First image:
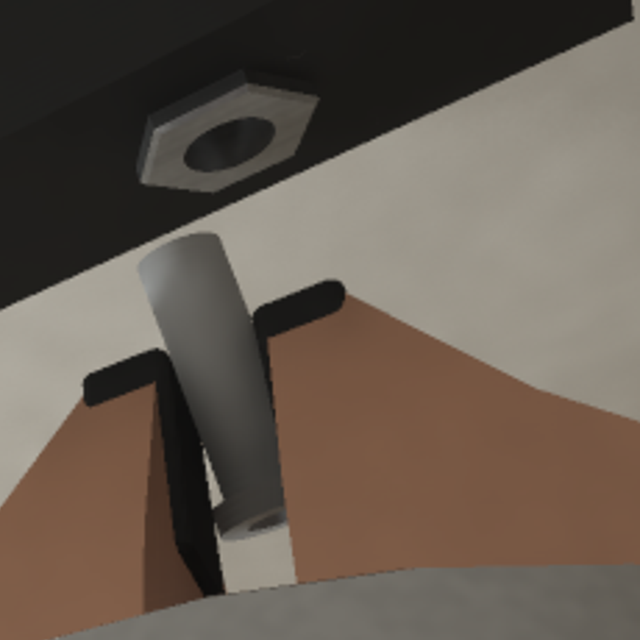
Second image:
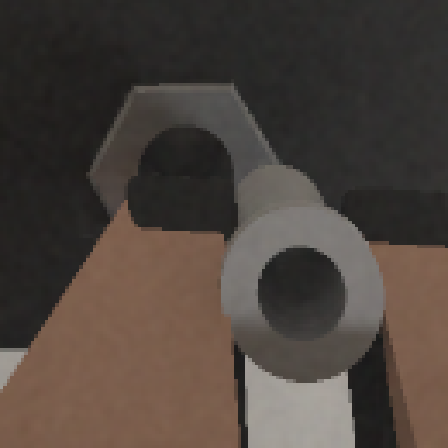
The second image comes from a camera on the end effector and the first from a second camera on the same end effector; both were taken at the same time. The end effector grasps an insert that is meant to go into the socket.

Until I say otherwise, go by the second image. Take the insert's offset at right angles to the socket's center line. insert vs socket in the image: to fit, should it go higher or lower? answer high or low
high

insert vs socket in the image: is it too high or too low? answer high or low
low

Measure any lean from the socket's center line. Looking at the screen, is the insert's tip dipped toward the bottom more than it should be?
Yes

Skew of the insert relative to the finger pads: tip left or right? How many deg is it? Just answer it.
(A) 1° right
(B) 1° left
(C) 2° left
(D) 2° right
D
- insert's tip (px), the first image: (178, 254)
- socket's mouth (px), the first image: (229, 145)
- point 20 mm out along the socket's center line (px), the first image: (312, 386)
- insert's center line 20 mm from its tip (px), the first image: (273, 502)
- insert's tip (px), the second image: (277, 214)
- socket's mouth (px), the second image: (186, 175)
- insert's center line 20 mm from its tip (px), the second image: (300, 288)
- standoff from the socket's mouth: 6.9 mm
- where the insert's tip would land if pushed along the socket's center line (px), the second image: (268, 188)
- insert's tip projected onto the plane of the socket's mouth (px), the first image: (152, 174)

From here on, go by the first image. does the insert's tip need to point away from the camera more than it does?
yes

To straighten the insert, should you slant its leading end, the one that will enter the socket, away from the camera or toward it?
away

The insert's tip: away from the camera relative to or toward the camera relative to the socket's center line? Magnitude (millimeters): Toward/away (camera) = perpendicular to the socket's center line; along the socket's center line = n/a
away, 0.1 mm
